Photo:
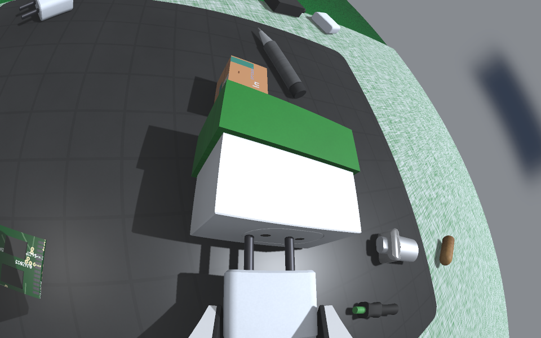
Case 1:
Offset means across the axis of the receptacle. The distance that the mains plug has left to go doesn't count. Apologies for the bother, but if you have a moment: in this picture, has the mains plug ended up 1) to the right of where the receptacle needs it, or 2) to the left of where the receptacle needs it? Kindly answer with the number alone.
2
